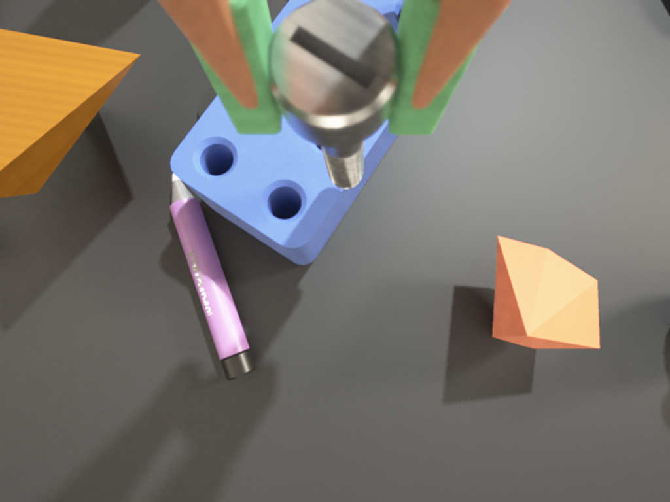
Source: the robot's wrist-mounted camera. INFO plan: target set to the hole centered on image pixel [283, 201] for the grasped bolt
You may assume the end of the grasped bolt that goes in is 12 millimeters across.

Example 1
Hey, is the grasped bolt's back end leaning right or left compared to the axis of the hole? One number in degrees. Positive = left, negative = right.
4

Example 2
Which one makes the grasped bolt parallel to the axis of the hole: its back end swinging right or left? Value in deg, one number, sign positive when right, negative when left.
4

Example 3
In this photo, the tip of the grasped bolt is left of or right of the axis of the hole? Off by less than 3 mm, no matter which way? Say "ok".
right

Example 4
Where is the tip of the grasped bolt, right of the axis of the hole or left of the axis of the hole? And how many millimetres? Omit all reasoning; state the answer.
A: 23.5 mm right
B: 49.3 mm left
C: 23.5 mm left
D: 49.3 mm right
A

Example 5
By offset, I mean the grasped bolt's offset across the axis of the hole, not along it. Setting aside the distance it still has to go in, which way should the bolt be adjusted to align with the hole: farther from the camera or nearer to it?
Nearer

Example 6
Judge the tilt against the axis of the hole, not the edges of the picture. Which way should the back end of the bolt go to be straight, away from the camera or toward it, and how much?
Away from the camera, 5 degrees.

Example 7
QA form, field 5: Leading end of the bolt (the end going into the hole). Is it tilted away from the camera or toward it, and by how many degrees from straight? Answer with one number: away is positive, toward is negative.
5°
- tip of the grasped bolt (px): (345, 172)
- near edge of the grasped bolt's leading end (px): (348, 189)
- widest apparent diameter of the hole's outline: 35 px
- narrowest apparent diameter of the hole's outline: 33 px
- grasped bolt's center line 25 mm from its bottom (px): (343, 149)
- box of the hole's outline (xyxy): [266, 184, 301, 218]
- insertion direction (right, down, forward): [0.00, 0.16, 0.99]
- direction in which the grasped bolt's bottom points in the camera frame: [0.06, 0.07, 1.00]
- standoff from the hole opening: 10.6 mm
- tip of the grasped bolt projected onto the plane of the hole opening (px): (345, 183)
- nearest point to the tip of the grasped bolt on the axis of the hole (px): (279, 192)
